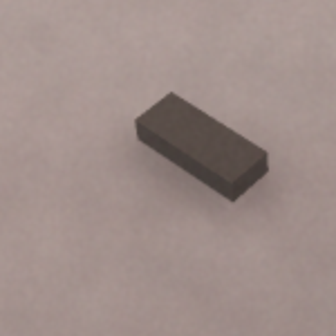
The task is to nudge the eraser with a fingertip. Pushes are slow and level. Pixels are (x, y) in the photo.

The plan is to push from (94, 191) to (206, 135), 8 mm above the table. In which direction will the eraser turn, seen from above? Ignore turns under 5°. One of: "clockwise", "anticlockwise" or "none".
clockwise
